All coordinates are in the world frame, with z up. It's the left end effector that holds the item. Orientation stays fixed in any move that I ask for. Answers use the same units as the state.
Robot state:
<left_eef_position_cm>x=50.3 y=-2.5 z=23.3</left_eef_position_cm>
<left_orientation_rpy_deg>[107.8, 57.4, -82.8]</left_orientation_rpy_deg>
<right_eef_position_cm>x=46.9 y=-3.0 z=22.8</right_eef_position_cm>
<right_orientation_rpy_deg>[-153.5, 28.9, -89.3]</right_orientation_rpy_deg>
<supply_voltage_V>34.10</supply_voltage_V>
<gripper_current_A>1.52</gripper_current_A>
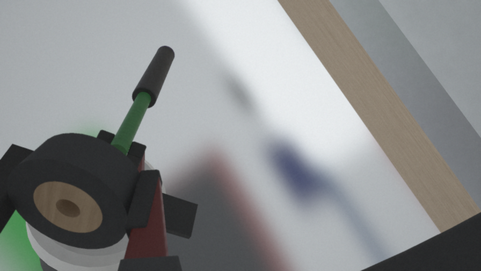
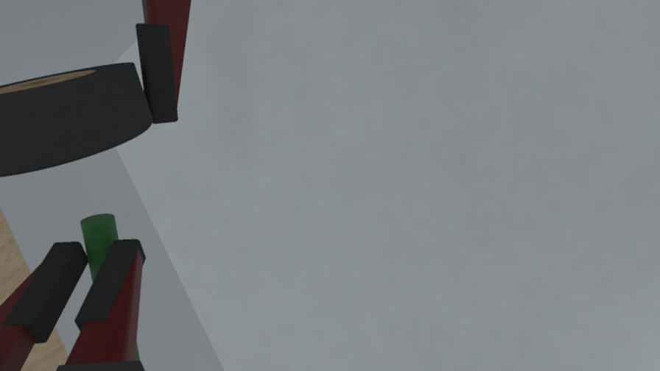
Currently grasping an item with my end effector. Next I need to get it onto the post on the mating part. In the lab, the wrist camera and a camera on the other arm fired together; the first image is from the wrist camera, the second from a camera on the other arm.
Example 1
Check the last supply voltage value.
34.10 V

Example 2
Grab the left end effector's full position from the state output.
x=50.3 y=-2.5 z=23.3

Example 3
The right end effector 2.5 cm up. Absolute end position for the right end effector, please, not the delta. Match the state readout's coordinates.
x=46.9 y=-3.0 z=25.3
